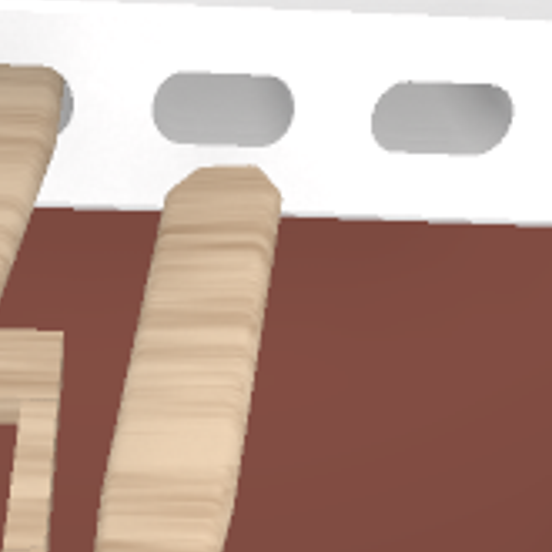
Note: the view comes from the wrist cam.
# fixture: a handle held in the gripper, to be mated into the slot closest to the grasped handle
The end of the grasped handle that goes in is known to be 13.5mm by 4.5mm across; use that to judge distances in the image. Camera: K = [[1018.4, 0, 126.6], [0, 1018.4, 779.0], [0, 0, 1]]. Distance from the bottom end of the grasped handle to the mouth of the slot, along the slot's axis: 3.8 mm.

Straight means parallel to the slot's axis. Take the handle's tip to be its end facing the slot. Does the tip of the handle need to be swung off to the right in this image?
No.
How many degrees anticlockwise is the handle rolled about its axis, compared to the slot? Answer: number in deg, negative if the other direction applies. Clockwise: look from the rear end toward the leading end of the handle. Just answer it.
+11
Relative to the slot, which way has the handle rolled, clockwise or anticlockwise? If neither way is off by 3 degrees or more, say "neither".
anticlockwise
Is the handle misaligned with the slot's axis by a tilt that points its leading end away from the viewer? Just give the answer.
no
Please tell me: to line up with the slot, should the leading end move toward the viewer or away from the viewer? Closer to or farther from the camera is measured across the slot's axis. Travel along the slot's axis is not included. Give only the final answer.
toward
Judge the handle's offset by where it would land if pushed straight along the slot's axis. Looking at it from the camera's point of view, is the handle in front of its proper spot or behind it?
behind
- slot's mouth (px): (223, 110)
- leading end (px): (227, 176)
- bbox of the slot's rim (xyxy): [152, 71, 294, 147]
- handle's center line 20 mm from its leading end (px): (203, 307)
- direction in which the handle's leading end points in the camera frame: [0.17, -0.92, 0.35]
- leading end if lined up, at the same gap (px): (225, 121)
